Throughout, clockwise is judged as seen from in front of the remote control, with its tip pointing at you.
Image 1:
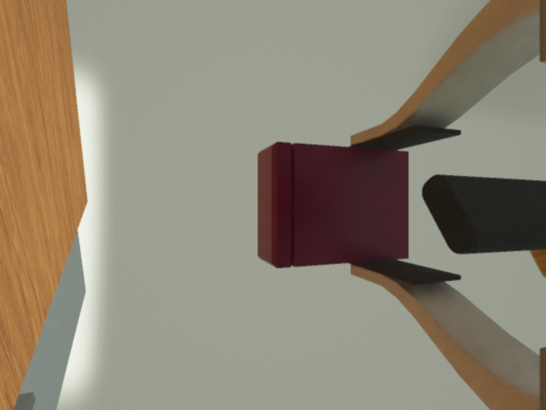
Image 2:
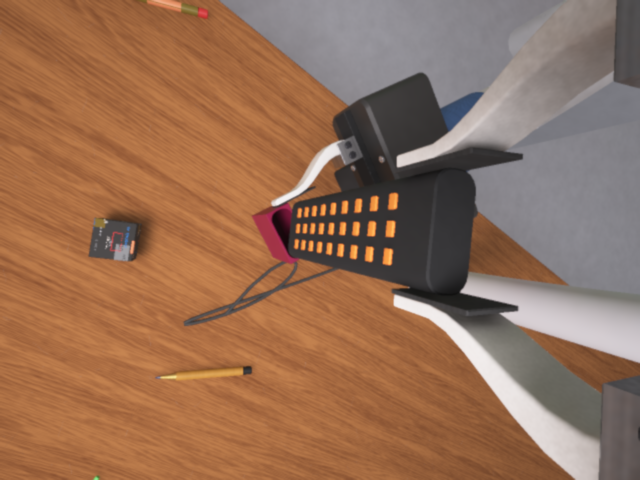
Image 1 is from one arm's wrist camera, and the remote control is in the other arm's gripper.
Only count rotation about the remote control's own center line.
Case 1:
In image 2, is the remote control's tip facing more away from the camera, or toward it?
Away
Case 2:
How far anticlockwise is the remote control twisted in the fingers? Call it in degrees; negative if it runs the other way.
5
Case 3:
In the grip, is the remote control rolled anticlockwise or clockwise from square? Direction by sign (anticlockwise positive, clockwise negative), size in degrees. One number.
5
